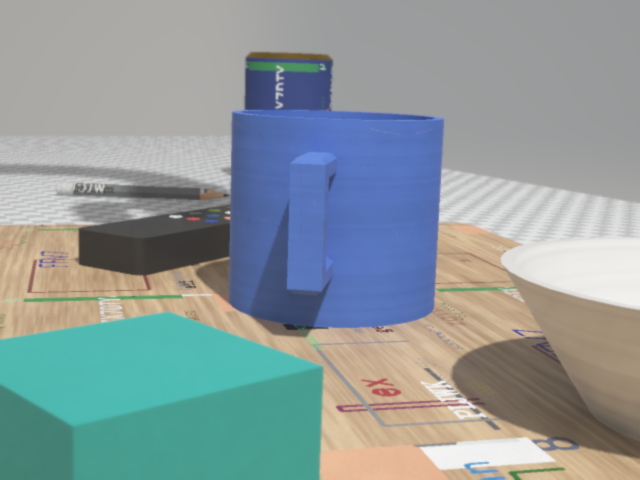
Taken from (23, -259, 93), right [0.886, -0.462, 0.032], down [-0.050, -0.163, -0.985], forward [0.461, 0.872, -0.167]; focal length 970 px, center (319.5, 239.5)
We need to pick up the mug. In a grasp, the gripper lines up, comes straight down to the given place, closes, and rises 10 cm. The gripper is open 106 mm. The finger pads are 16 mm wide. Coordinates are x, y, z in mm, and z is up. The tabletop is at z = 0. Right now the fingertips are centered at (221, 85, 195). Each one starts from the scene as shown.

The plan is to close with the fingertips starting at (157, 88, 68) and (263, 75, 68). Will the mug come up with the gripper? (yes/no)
yes

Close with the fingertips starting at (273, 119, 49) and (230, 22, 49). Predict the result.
It slips out as the fingers close.

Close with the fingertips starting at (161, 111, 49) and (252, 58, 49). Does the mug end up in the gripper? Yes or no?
Yes

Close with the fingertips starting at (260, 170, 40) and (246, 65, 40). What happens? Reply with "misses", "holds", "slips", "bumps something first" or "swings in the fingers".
bumps something first

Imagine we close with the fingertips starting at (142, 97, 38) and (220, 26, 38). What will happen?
It's held firmly, and lifts cleanly.

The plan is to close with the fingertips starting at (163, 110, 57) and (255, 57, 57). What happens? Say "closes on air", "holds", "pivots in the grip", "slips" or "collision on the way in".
holds
